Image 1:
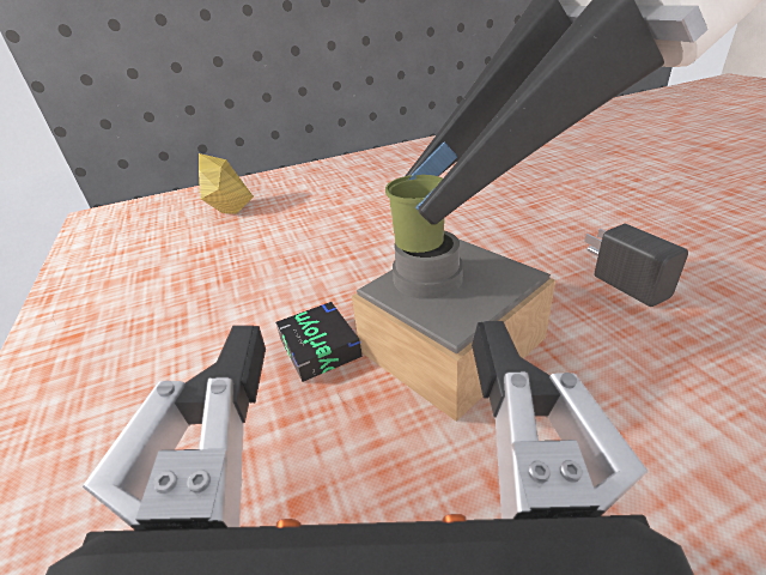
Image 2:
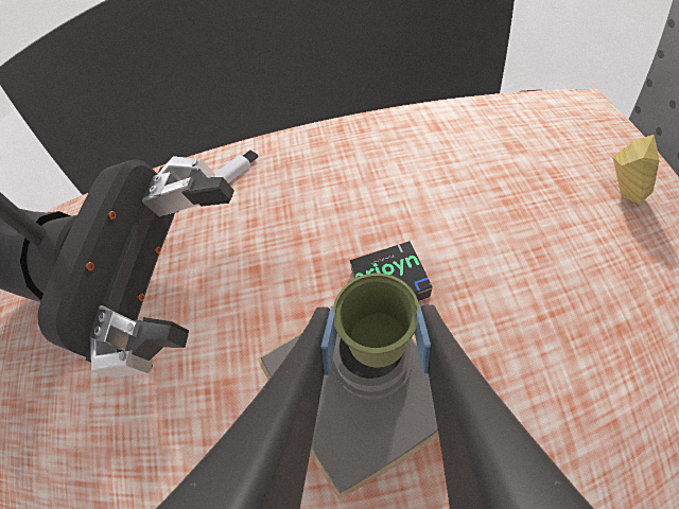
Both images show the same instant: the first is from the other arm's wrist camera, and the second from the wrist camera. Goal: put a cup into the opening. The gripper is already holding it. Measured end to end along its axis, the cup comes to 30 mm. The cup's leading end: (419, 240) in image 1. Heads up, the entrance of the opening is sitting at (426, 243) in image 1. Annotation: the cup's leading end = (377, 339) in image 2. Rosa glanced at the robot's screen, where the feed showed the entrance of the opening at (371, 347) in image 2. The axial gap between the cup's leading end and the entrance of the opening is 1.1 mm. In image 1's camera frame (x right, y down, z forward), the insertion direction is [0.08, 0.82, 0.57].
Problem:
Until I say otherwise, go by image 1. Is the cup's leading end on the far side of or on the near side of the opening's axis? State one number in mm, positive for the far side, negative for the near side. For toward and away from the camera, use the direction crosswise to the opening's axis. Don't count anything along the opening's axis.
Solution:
2
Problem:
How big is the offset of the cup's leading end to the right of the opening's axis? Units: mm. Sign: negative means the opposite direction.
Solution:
-4
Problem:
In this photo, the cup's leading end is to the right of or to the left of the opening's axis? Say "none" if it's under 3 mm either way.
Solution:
Left
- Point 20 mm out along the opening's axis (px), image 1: (425, 208)
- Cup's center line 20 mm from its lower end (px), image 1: (417, 205)
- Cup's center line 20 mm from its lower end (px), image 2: (376, 321)
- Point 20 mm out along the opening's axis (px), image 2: (369, 331)
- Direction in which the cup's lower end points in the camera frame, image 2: [0.12, 0.54, 0.83]
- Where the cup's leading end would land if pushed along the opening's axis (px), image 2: (377, 339)
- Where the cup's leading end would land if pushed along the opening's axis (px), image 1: (419, 242)
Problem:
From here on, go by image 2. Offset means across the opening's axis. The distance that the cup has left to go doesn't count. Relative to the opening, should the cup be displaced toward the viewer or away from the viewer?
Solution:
Toward the viewer
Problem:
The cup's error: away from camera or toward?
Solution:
Away from the camera.
